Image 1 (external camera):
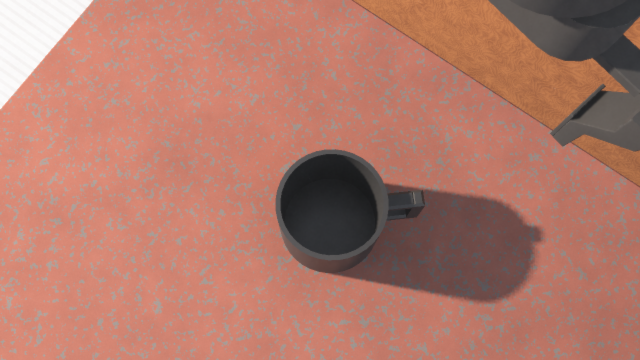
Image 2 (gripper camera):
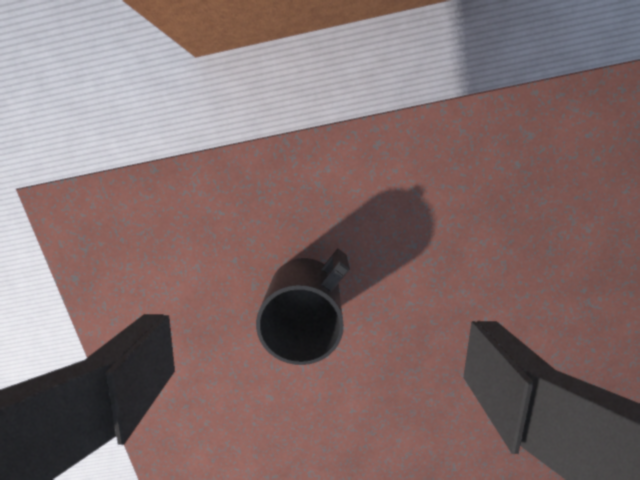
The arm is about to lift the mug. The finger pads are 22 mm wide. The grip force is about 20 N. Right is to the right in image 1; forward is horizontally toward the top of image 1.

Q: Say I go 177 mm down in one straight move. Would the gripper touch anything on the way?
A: No.
